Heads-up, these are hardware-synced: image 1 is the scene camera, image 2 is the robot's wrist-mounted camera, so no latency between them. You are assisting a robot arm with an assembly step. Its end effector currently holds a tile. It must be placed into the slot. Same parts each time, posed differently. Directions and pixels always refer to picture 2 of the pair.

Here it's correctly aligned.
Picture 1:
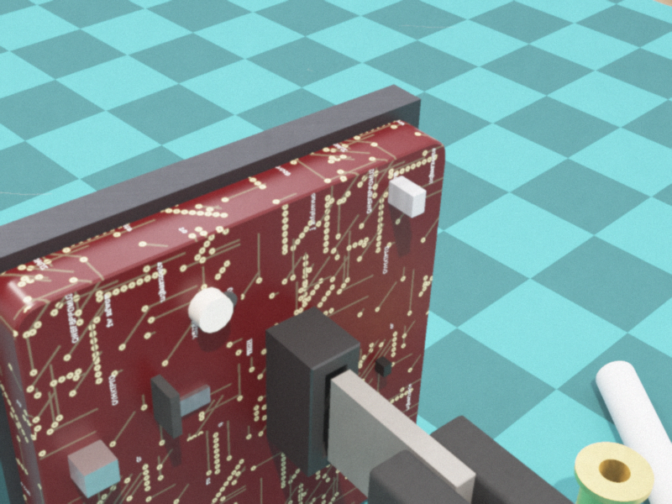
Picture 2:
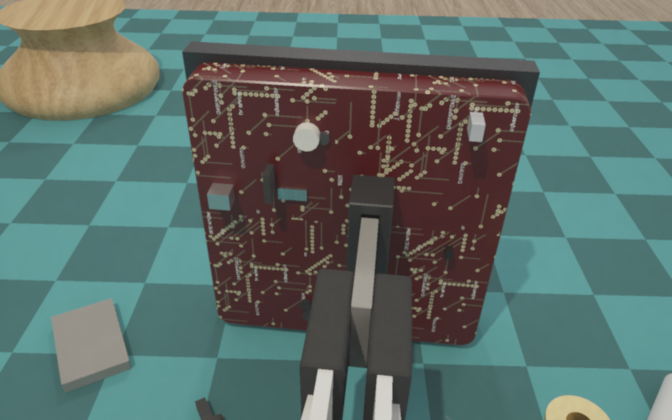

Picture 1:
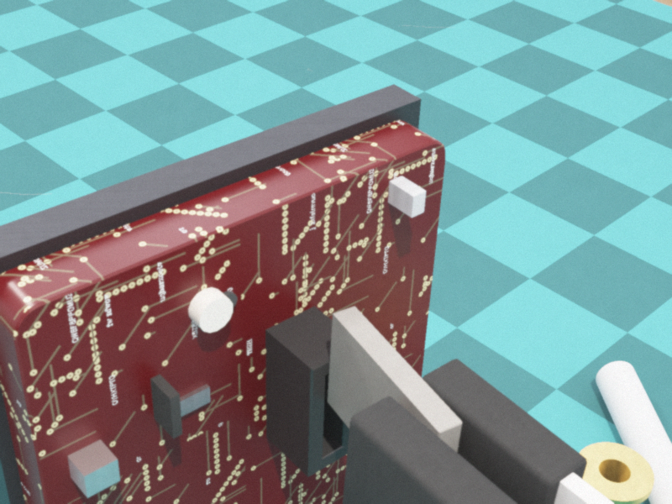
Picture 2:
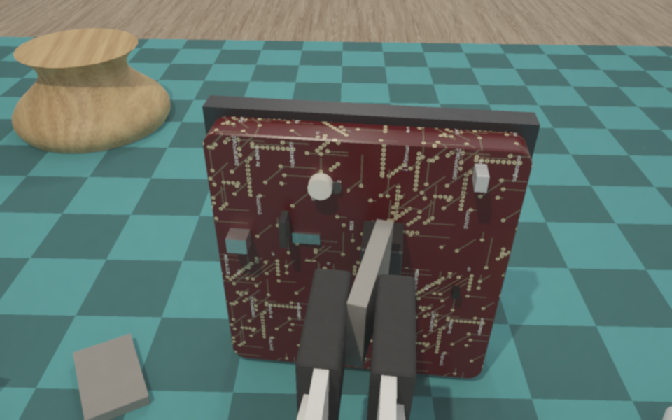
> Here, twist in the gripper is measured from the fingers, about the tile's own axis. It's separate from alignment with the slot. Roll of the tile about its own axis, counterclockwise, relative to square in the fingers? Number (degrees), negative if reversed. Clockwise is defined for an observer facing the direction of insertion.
0.0

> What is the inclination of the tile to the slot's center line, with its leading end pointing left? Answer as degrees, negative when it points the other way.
-9.2

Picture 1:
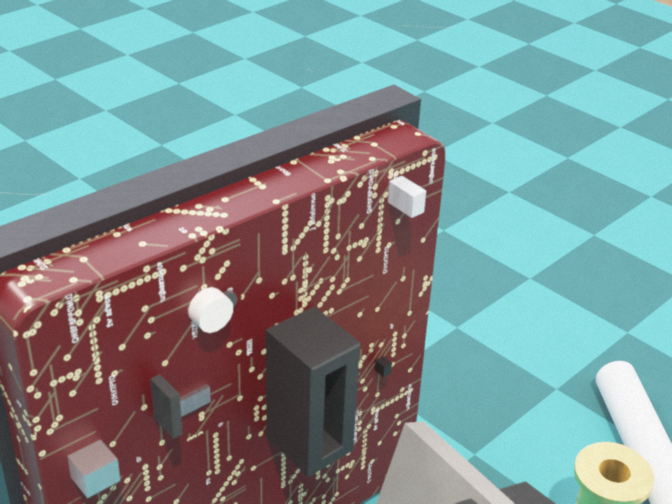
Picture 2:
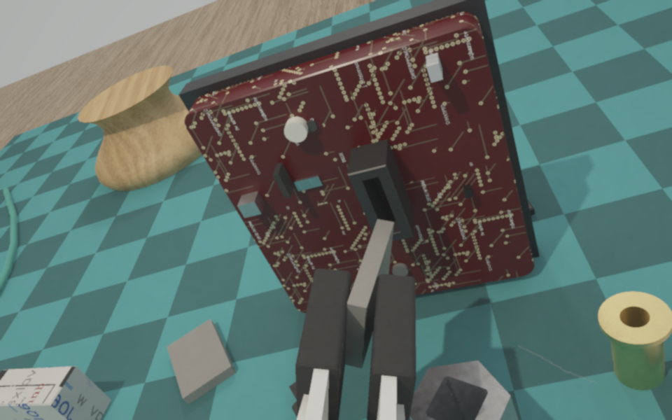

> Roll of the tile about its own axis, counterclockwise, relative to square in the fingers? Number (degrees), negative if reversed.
-0.3

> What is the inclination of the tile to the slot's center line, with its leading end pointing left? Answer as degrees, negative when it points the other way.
-9.4

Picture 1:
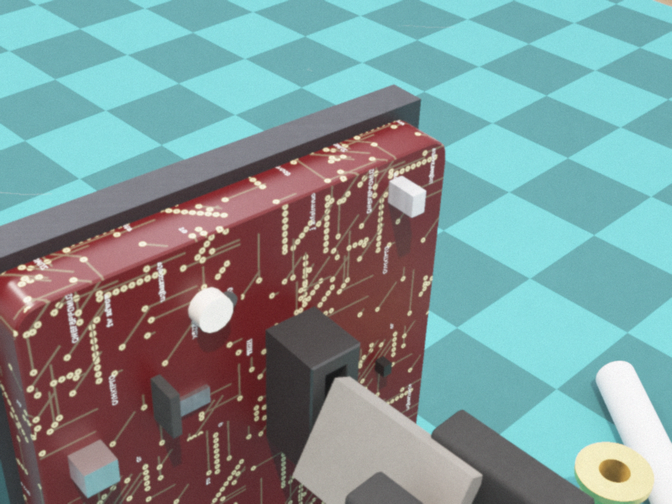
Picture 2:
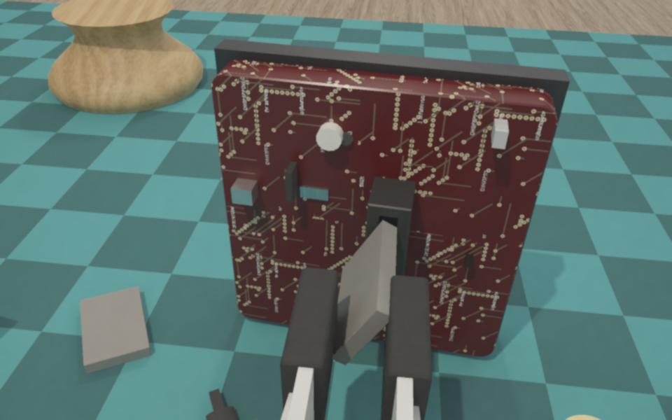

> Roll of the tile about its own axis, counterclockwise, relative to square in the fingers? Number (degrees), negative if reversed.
-29.1

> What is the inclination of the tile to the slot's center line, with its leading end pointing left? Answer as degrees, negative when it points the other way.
5.3

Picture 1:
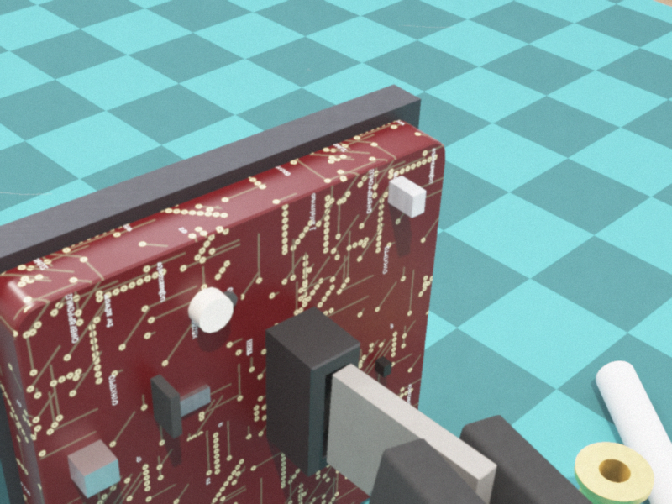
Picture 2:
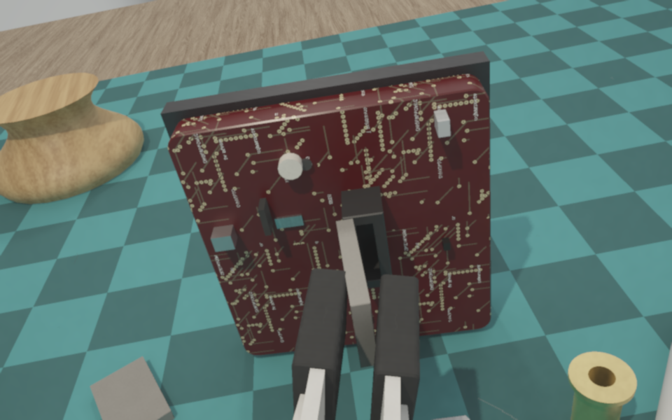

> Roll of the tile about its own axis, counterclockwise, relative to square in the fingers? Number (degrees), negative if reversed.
8.9

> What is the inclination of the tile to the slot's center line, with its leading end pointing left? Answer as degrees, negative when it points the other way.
5.0

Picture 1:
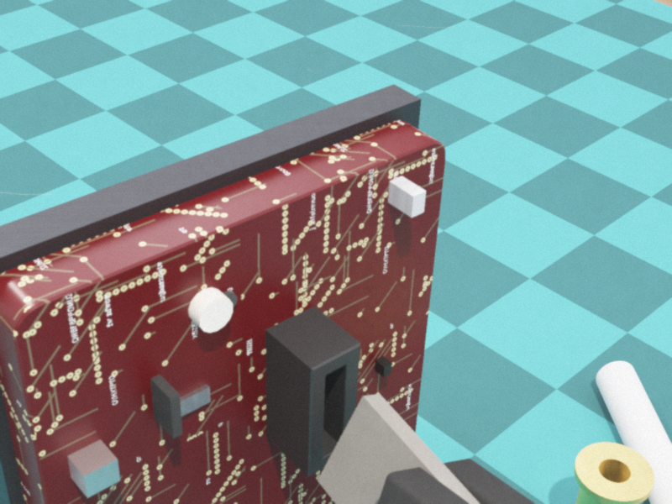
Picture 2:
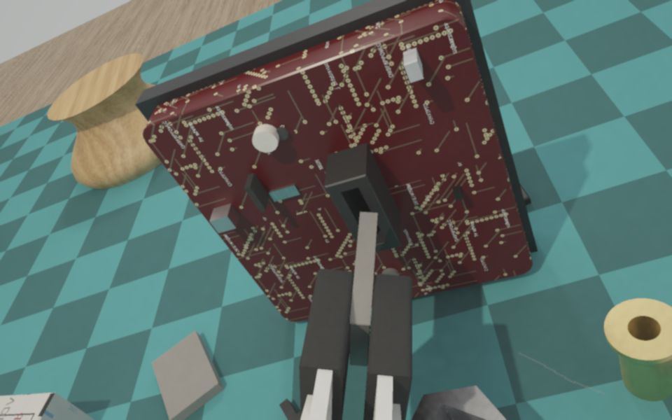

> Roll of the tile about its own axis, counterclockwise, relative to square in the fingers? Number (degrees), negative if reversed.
0.5

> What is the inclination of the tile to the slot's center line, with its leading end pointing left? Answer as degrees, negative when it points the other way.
-2.2
